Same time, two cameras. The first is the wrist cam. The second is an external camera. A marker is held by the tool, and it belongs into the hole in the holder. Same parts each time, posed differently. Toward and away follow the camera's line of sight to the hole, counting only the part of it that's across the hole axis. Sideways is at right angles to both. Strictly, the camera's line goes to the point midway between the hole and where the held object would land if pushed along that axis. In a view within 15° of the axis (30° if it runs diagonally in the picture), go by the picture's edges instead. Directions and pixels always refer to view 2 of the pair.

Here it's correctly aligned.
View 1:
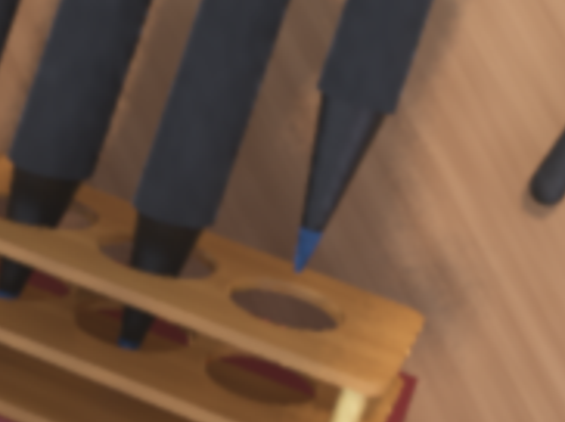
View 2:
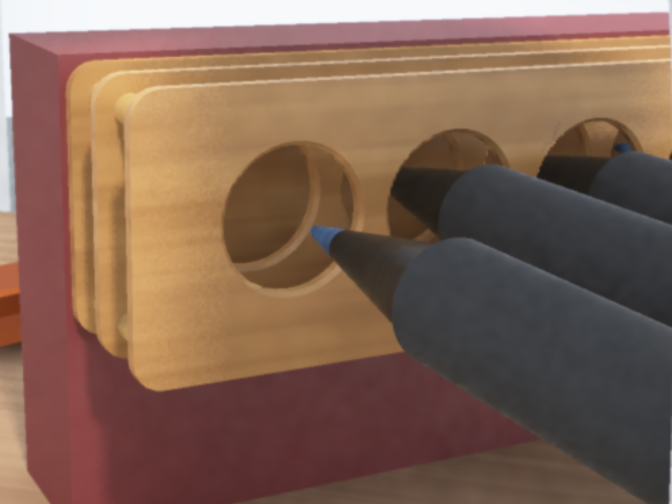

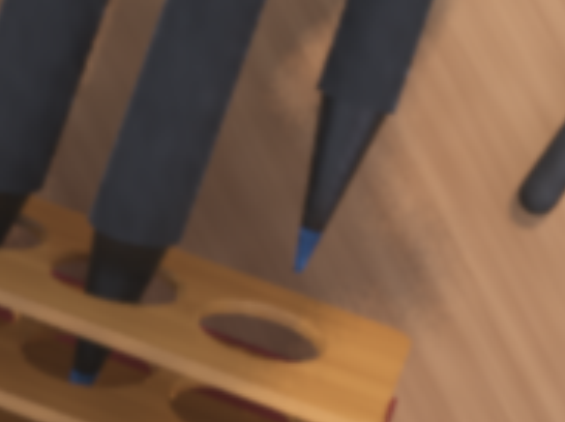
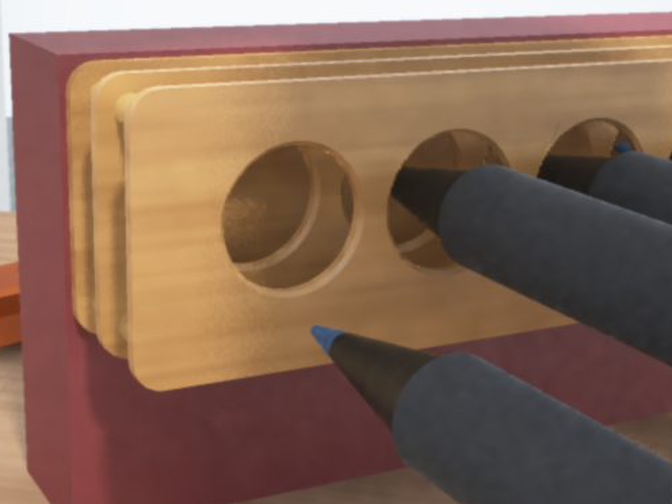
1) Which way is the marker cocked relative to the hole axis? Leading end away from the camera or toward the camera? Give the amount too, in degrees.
Toward, 0.1°

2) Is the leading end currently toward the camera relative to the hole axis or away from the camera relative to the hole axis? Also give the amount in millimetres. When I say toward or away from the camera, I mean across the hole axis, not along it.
Away, 8.7 mm

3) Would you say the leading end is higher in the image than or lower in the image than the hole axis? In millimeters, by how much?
Lower, 12.7 mm

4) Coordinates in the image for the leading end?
(315, 330)

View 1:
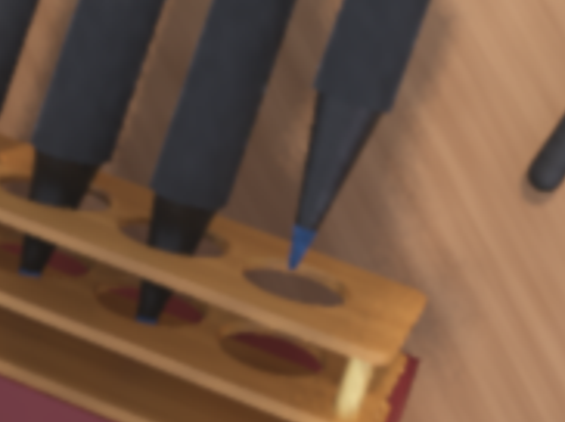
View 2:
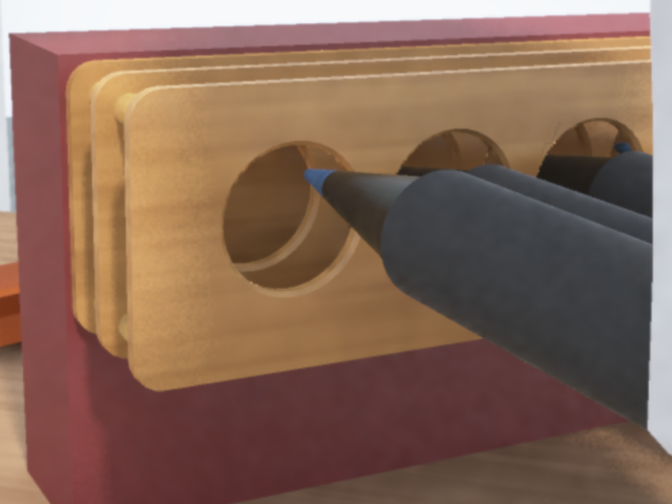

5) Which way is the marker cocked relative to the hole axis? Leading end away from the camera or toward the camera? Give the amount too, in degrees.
Away, 0.7°

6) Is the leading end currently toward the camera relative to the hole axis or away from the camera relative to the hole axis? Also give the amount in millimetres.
Toward, 4.0 mm

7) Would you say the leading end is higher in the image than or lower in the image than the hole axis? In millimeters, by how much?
Higher, 7.1 mm

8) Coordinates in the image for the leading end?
(309, 174)
